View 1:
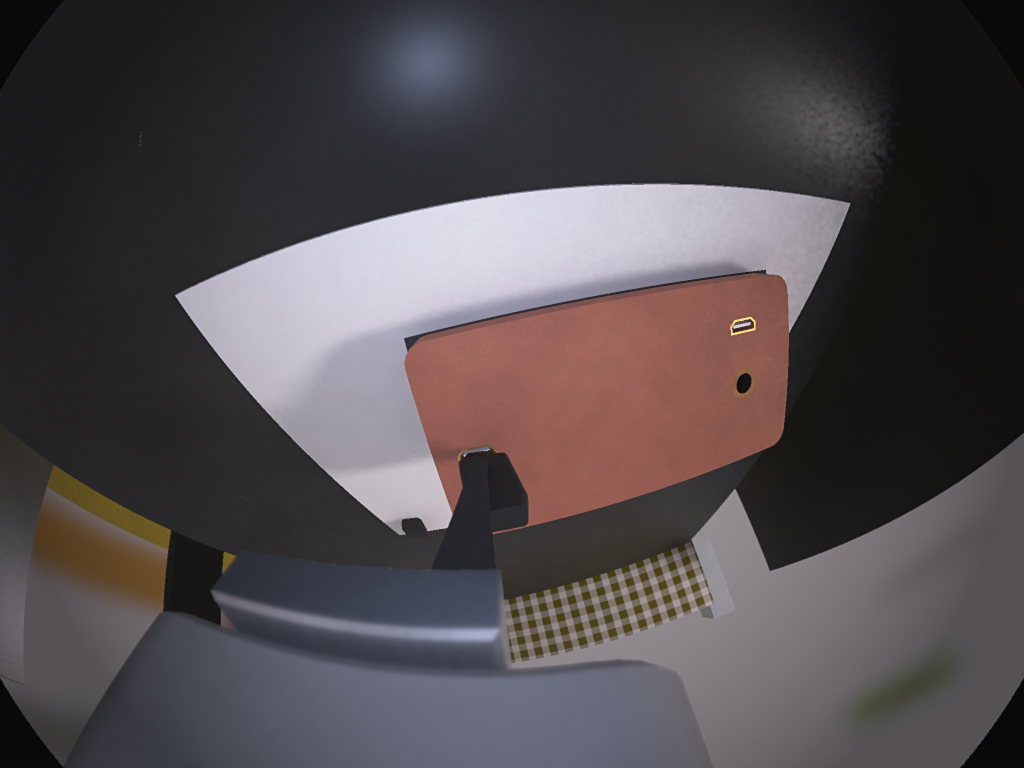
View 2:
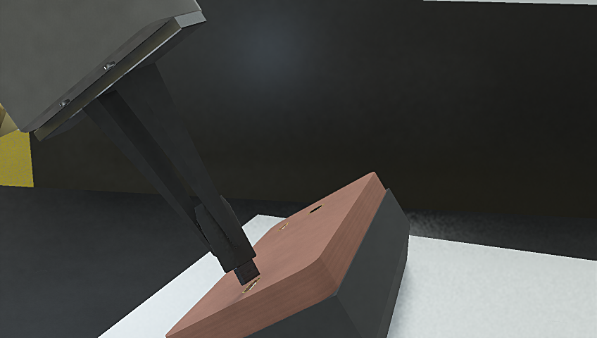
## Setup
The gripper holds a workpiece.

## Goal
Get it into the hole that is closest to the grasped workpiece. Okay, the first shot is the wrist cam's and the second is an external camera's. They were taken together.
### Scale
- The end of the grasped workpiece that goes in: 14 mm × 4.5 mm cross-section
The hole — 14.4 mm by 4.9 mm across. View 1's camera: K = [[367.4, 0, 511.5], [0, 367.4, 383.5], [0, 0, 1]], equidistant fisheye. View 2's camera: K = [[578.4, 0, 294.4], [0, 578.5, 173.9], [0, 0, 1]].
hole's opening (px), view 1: (476, 454)
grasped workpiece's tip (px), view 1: (480, 456)
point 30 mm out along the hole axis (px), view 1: (478, 494)
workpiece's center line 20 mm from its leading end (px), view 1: (488, 480)
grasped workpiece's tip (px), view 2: (250, 280)
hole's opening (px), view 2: (251, 285)
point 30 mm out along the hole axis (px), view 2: (219, 234)
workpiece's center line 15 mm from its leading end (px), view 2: (235, 254)
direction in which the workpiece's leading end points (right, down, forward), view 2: [0.48, 0.88, -0.06]
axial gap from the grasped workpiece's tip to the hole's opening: 2.2 mm
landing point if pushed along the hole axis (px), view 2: (252, 284)
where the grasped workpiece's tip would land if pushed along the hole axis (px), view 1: (480, 453)
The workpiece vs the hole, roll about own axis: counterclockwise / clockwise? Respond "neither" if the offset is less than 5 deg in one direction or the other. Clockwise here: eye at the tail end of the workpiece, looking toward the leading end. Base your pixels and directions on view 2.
clockwise
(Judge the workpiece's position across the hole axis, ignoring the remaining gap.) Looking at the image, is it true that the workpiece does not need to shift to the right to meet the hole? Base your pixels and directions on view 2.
Yes
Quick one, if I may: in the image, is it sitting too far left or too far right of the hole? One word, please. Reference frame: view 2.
right
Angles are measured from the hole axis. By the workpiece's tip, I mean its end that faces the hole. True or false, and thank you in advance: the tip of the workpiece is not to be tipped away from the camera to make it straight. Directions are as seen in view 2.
False
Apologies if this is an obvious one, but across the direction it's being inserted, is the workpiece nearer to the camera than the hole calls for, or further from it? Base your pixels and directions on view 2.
further
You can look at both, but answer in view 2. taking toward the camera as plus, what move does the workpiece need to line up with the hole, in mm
+1.2 mm
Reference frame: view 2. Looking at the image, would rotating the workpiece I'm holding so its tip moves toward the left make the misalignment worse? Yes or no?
Yes
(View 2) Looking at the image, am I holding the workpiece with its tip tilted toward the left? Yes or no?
Yes
